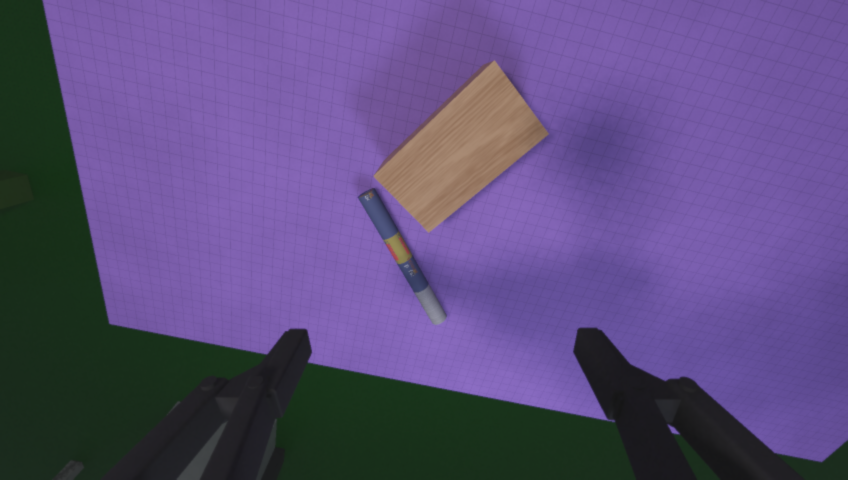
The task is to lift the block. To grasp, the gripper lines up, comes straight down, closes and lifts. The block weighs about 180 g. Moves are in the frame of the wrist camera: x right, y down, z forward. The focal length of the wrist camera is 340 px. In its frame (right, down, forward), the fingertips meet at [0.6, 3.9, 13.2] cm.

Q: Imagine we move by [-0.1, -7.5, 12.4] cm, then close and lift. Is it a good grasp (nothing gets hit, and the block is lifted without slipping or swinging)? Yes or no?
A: No

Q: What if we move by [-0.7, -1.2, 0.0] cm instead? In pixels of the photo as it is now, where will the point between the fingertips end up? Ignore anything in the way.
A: [421, 309]

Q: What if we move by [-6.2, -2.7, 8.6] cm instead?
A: [336, 259]

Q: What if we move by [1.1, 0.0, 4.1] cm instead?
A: [458, 316]

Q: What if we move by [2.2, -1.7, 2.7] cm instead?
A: [484, 286]

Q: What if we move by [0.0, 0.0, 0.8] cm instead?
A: [439, 334]

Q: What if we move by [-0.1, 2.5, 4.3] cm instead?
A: [435, 364]

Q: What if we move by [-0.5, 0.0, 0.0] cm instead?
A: [428, 340]

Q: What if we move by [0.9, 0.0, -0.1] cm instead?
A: [464, 340]
